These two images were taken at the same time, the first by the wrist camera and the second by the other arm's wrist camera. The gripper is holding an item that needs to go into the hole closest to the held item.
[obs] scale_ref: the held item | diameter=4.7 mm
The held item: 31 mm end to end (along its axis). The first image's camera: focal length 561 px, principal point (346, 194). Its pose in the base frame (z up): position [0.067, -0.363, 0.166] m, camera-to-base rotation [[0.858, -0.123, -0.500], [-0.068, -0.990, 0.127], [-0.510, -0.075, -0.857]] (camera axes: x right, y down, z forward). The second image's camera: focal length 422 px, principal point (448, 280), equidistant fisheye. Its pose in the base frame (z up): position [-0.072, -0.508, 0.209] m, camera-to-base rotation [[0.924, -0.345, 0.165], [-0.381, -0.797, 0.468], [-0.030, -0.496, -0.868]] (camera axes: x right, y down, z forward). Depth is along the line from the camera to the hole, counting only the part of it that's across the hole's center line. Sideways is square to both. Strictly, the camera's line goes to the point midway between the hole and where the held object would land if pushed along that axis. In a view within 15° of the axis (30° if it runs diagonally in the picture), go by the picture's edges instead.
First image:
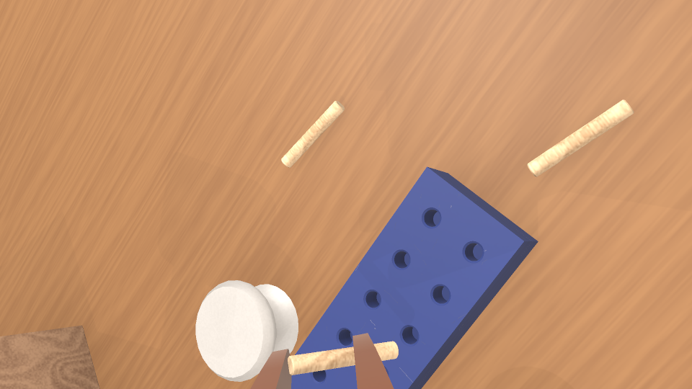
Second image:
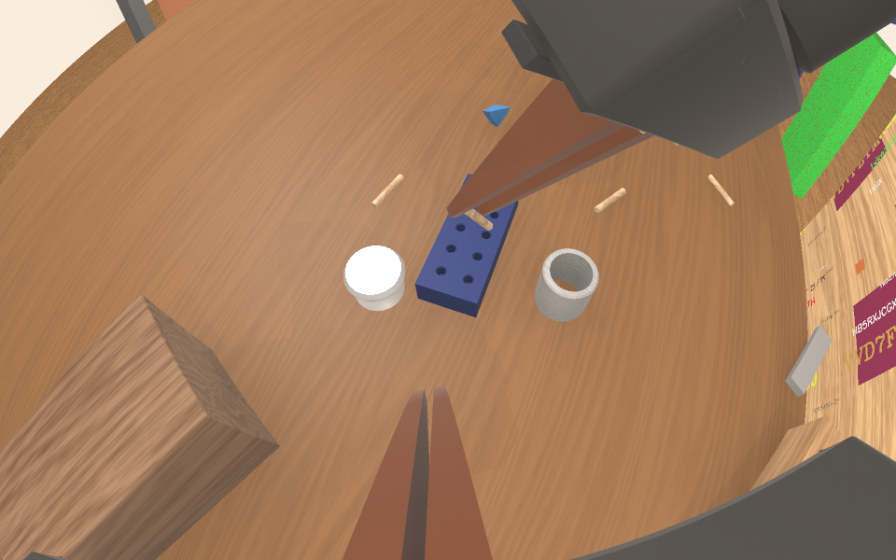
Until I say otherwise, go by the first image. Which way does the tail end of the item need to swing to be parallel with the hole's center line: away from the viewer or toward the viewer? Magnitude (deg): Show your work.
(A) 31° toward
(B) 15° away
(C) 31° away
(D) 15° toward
Leading end at (394, 349)
30 mm back along its center line: (292, 365)
If it were straight, that would be at (337, 371)
The difference has a component of 53.3 px away from the viewer
At about 3.44 px/mm, that's 53.3 / 3.44 = 15.5 mm
Its tail end leans asin(15.5 / 30) = 31° that way, so its leading end points toward the viewer
=> A

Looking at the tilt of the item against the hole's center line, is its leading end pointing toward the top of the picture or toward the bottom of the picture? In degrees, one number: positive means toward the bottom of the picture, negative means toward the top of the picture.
9

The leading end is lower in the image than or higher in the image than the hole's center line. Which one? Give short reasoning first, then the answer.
Leading end at (394, 349), hole at (409, 335)
Gap along the axis ≈ 10.5 mm
Pushed straight in, it lands at (410, 343)
Its miss has a component of 8.2 px toward the bottom of the picture
Scale that way ≈ 3.58 px/mm
Offset = 8.2 / 3.58 = 2.3 mm
=> Lower
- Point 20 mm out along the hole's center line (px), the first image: (377, 346)
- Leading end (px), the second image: (489, 226)
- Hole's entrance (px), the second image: (486, 234)
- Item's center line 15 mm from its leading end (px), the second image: (476, 216)
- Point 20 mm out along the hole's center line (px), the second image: (488, 212)
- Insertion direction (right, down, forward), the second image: [0.03, 0.50, 0.87]
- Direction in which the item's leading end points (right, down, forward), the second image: [0.53, 0.23, 0.82]
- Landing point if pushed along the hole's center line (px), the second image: (488, 237)
